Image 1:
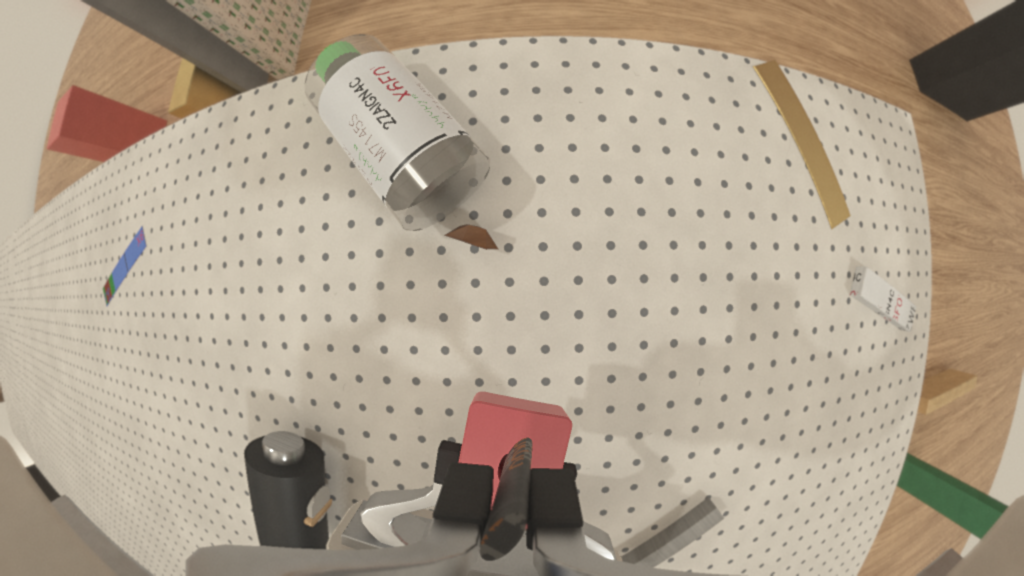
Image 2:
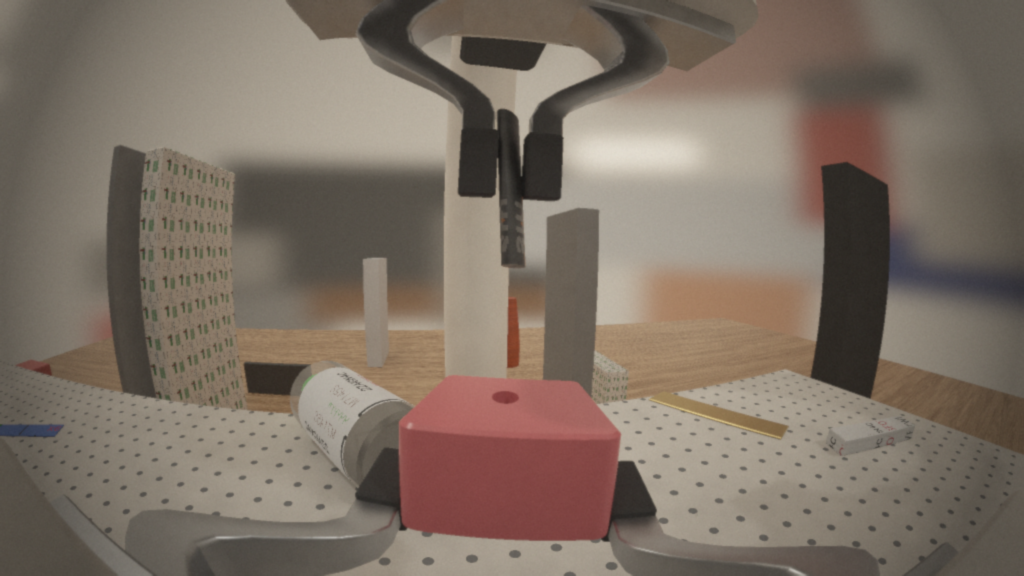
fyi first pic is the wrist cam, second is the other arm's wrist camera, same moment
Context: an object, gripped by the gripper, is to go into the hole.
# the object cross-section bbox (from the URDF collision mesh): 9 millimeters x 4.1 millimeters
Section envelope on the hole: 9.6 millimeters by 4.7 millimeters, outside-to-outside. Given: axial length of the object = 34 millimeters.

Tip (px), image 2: [513, 266]
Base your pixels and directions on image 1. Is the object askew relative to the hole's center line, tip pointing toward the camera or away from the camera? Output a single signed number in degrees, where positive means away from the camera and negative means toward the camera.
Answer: 1
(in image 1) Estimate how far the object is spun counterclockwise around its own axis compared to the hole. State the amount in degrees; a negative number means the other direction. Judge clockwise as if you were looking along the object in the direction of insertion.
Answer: -21
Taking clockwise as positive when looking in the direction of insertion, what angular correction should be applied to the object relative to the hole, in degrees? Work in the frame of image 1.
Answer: -21°
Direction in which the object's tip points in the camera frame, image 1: [0.08, 0.11, 0.99]
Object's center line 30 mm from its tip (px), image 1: [505, 522]
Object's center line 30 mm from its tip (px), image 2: [508, 133]
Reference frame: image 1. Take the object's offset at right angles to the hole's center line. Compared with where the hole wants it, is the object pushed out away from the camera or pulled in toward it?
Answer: Pulled in
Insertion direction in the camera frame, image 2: [-0.05, 1.00, -0.06]
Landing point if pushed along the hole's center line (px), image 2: [507, 382]
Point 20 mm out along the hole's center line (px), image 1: [506, 499]
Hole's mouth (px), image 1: [506, 468]
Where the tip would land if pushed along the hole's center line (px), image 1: [516, 425]
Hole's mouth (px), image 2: [505, 396]
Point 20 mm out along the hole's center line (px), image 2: [511, 280]
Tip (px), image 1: [518, 454]
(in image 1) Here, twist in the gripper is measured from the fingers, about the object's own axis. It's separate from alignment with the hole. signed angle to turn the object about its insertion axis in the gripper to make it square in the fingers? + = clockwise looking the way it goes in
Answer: -29°
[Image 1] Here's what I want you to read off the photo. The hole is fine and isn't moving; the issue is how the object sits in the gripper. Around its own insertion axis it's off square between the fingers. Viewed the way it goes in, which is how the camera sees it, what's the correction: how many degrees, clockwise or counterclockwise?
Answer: 29 degrees counterclockwise
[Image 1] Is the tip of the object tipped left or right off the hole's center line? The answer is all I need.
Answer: Right
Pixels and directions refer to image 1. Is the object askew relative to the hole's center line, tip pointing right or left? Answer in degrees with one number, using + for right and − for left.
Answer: 5
